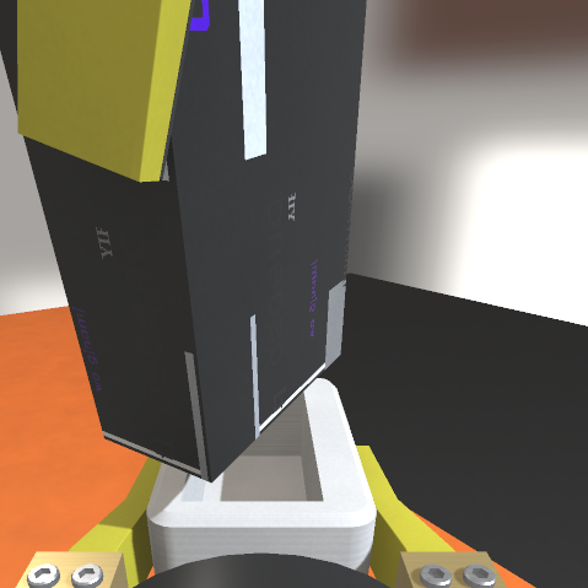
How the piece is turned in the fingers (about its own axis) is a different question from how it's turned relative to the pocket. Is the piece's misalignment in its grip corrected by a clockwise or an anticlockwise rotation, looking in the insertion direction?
Anticlockwise
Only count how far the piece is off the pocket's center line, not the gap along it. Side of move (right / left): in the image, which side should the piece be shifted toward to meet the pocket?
Right
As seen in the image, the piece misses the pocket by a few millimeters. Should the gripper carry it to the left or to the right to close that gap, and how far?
To the right, 5 mm
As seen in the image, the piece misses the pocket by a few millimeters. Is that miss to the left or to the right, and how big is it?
To the left, 5 mm
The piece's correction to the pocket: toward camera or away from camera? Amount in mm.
Away from camera, 8 mm.
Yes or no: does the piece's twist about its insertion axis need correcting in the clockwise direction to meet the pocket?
No
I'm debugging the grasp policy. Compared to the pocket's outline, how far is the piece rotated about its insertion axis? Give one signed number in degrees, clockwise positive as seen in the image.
32°
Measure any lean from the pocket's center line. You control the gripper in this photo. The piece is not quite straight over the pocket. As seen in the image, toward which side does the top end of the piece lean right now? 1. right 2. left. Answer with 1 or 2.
2
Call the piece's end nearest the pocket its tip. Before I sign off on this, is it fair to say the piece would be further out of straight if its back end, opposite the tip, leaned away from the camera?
No
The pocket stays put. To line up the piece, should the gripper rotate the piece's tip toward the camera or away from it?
Rotate the tip 9° toward the camera.
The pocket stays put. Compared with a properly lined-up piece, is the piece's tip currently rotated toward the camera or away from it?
The tip is rotated 9° away from the camera.
